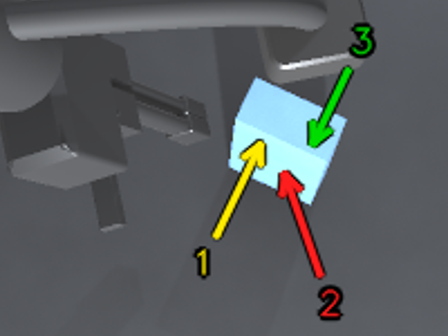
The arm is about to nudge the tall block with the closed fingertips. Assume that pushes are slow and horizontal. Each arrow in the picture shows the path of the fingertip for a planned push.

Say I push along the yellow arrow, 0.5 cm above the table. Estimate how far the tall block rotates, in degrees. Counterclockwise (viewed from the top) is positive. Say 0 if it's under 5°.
-47
